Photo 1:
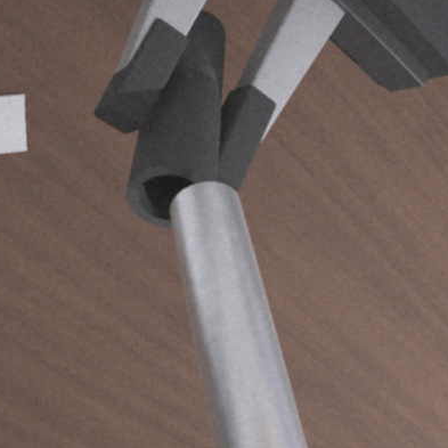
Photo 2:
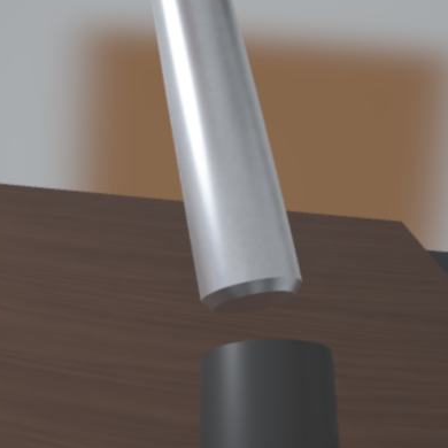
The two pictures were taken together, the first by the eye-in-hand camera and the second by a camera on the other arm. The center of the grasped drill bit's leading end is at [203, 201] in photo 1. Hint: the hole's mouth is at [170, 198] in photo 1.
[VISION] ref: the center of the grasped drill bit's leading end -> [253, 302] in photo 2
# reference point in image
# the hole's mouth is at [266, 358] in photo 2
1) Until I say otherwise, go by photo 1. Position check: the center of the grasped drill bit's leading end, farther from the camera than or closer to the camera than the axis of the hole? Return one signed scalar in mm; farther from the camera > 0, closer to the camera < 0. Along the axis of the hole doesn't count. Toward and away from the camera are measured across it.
-5

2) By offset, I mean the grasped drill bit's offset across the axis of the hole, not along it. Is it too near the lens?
Yes

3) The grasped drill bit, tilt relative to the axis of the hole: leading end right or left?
Left
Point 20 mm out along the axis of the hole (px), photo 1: [160, 284]
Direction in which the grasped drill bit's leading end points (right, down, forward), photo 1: [-0.20, -0.83, 0.51]
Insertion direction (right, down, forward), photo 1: [0.01, -0.84, 0.54]
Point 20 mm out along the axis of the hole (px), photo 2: [260, 222]
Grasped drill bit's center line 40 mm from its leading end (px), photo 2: [199, 38]
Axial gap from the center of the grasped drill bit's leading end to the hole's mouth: 5 mm
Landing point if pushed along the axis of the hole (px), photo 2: [255, 341]
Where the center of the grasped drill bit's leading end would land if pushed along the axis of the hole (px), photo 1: [205, 182]
